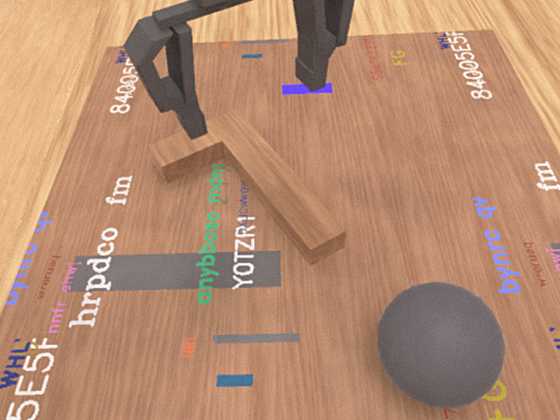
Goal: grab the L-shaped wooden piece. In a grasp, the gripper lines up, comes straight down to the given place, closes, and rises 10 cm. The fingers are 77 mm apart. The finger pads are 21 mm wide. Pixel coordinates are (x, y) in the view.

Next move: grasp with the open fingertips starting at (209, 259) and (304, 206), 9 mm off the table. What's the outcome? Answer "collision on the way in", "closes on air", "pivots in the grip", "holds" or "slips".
collision on the way in
